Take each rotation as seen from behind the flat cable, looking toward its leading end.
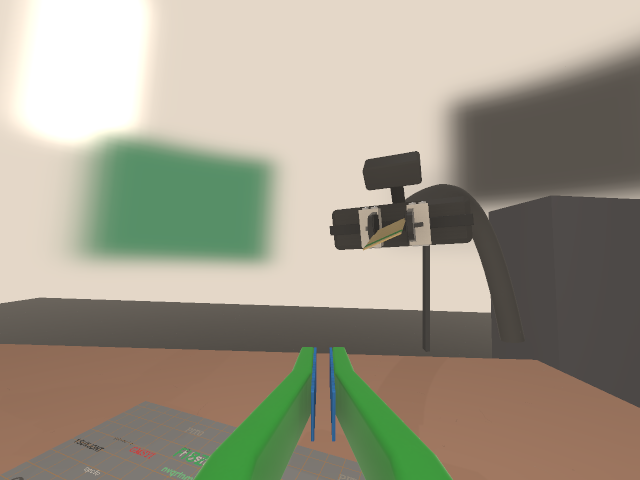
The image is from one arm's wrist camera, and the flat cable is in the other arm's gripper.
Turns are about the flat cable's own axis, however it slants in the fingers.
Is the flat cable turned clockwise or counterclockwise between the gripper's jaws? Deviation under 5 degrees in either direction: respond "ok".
Clockwise
